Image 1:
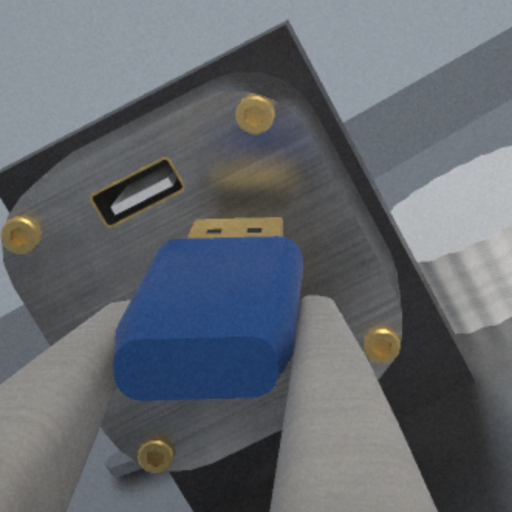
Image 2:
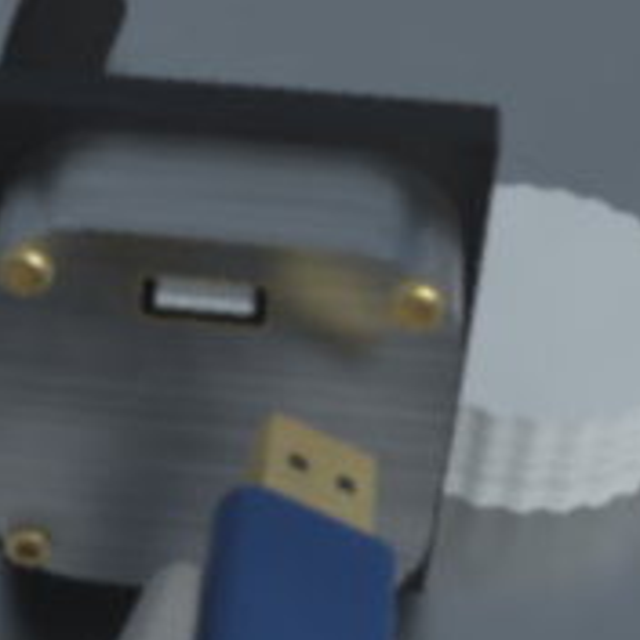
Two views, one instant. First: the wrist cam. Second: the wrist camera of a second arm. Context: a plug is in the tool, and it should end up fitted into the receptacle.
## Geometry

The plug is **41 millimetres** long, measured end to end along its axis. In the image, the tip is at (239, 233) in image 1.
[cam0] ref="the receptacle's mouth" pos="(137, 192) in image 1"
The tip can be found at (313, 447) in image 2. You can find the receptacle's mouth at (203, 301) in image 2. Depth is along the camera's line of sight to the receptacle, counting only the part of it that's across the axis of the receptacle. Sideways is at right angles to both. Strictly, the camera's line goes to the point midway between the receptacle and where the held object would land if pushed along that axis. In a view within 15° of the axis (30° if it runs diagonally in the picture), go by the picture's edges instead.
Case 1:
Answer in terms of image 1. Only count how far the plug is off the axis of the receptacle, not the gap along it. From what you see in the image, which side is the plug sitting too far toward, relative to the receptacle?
The right
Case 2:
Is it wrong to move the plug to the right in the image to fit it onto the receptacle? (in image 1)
Yes
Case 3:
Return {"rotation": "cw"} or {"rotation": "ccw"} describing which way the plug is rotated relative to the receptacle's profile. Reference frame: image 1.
{"rotation": "cw"}
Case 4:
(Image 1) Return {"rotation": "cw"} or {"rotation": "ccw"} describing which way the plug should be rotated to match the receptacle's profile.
{"rotation": "ccw"}
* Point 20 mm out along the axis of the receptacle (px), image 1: (105, 237)
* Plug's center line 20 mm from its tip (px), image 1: (222, 287)
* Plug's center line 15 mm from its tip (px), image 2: (303, 557)
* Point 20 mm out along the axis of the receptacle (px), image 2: (181, 440)
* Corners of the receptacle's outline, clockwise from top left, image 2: (141, 276), (268, 288), (265, 327), (140, 315)
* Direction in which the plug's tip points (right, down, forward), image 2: [0.22, -0.56, 0.80]
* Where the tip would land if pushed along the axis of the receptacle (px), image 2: (319, 389)
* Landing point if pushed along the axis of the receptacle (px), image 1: (245, 214)
